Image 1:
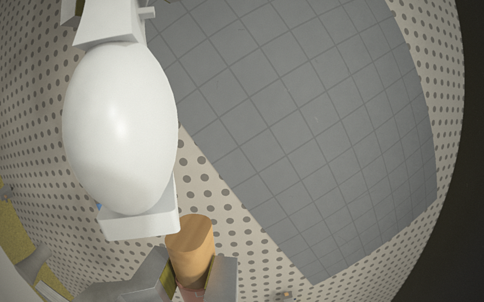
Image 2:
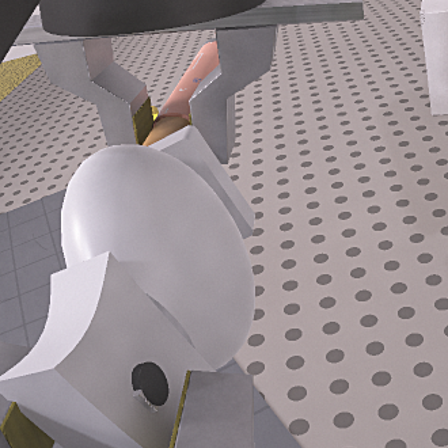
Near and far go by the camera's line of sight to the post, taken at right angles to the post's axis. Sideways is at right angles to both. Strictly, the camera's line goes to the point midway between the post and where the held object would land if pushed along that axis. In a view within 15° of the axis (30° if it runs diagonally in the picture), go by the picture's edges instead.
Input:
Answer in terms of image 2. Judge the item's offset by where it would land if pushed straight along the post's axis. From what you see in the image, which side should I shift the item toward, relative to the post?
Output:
The left
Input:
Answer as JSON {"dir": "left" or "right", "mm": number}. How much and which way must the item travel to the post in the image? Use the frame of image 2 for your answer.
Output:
{"dir": "left", "mm": 8.5}
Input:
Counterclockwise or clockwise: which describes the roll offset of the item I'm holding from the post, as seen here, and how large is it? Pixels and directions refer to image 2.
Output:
Counterclockwise, 30°.
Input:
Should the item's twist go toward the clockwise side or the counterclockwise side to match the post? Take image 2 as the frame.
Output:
clockwise
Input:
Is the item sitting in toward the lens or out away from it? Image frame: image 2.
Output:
in
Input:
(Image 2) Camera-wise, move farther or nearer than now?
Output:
Farther
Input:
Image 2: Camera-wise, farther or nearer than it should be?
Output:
Nearer
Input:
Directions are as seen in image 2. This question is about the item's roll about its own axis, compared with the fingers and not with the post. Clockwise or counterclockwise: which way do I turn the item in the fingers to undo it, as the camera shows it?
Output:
clockwise
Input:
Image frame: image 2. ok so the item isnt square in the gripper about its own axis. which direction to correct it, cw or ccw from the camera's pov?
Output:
cw
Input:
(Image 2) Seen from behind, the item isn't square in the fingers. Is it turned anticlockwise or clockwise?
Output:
anticlockwise
